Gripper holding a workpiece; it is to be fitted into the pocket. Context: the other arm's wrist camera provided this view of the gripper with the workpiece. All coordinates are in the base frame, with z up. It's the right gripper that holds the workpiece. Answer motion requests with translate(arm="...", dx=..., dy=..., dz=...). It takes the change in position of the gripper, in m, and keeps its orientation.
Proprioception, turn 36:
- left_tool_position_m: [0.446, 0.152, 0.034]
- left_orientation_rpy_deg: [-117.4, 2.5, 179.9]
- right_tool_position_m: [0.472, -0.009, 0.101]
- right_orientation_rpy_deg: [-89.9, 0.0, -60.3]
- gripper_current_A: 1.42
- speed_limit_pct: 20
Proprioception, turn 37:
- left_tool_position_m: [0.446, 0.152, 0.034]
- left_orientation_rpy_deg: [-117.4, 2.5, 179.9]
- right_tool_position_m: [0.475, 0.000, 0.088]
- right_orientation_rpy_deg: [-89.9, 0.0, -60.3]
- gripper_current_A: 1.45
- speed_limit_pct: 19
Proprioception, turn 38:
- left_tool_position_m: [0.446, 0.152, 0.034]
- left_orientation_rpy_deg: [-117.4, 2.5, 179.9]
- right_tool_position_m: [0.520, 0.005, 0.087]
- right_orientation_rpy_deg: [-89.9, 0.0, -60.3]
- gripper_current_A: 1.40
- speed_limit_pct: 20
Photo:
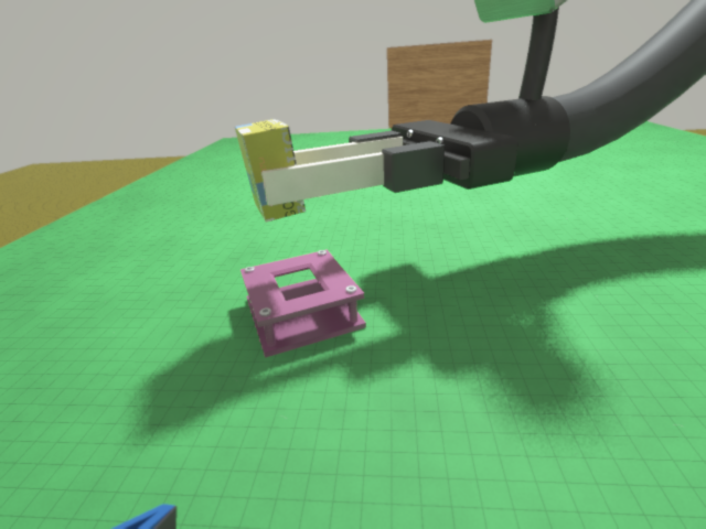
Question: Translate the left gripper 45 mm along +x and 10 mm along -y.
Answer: translate(arm="left", dx=0.045, dy=-0.010, dz=0.000)
